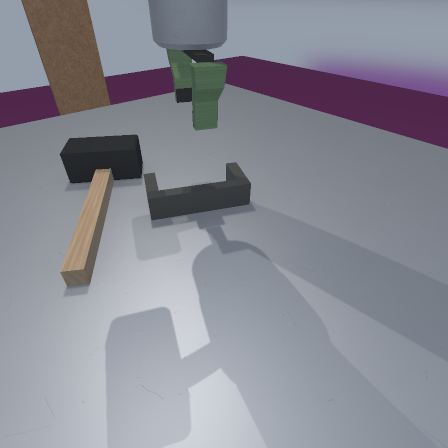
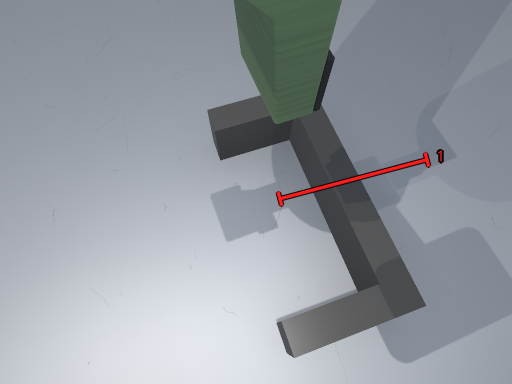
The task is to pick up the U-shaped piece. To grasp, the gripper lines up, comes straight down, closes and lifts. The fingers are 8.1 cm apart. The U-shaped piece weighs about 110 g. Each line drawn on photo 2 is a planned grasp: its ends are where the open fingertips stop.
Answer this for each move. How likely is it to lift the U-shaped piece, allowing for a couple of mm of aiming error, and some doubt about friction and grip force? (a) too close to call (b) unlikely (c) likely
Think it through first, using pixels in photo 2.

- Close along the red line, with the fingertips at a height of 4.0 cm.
Open fingertips: (279, 198) and (426, 159)
Way in: clear.
Between the pads: nothing. They close 0.6 cm short of it.
Answer: b
